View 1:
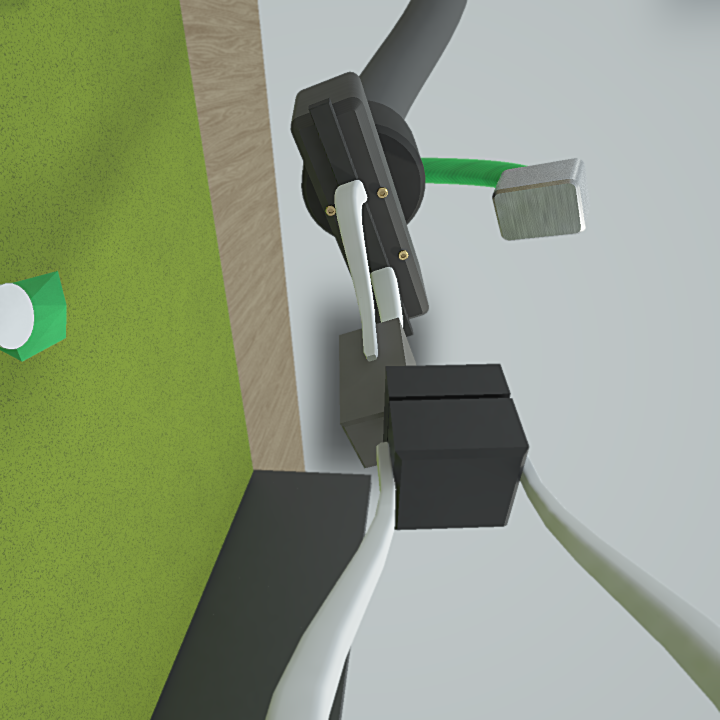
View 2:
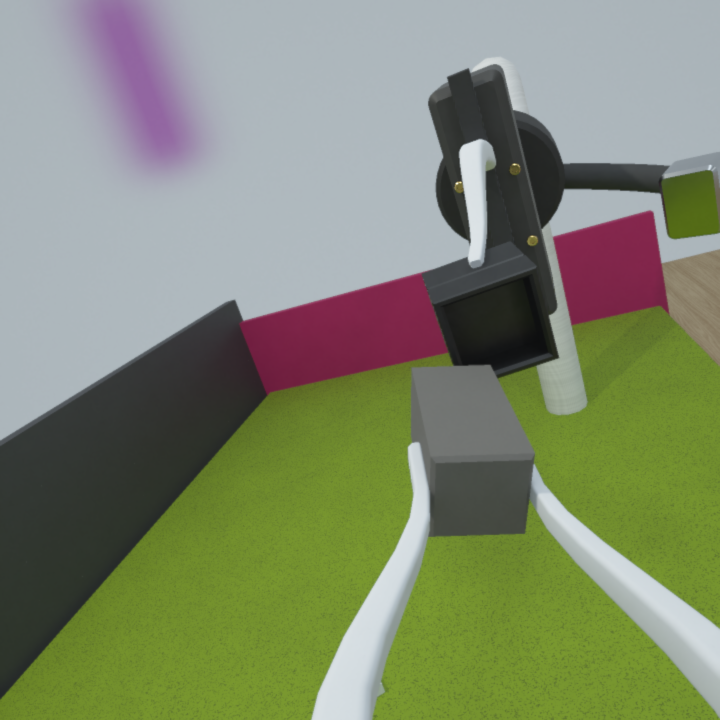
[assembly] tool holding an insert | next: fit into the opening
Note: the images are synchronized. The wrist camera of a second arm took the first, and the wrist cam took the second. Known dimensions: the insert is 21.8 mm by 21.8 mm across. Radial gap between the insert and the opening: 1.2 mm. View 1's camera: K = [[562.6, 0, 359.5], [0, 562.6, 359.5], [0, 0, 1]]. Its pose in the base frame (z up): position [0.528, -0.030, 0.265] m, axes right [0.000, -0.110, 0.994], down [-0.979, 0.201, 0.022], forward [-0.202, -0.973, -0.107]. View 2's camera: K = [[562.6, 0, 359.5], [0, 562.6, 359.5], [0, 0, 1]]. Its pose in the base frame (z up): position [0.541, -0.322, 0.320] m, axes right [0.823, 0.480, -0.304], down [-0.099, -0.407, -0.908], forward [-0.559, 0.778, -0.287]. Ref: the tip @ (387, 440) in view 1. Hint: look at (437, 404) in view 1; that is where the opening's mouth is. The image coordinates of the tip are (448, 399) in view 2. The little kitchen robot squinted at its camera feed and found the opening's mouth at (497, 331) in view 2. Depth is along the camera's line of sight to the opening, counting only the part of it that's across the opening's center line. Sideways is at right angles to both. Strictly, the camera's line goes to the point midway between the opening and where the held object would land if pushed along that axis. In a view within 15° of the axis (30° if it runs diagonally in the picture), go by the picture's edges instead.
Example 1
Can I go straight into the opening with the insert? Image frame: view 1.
Not yet. Turn the insert 19° counterclockwise, as seen from its back end. Move the insert 1.57 cm right and 1.67 cm towards the camera. Then push it straight in.
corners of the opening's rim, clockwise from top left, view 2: (443, 308), (530, 277), (549, 354), (468, 381)
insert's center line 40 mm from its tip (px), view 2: (476, 487)
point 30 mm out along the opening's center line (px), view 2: (528, 381)
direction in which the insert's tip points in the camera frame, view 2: [-0.01, -0.43, 0.90]
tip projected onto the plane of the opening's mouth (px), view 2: (446, 391)
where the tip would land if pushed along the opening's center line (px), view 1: (388, 452)
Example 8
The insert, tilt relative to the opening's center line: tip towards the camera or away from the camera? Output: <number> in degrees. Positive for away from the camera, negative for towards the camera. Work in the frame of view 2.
0
